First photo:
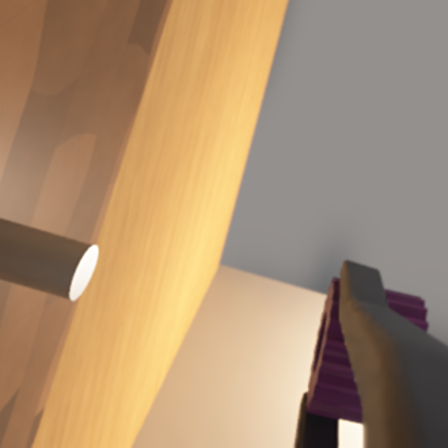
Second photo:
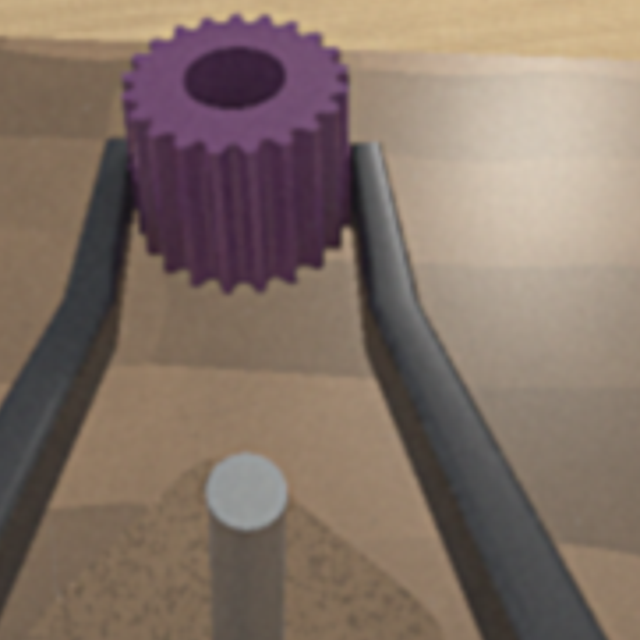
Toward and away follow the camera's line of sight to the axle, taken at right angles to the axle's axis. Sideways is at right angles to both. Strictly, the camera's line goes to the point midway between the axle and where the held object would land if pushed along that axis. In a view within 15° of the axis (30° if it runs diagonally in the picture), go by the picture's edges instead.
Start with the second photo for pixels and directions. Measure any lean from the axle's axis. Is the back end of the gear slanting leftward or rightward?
It slants leftward.
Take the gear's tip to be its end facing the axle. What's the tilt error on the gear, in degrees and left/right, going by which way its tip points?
3° right
